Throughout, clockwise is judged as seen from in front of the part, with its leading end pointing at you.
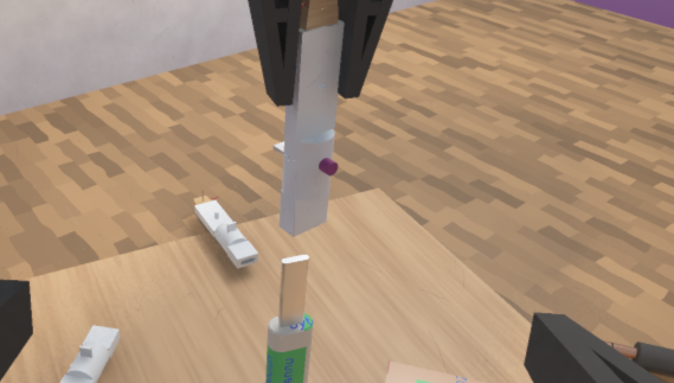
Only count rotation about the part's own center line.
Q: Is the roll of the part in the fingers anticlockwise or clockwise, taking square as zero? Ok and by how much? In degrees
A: 20 degrees clockwise
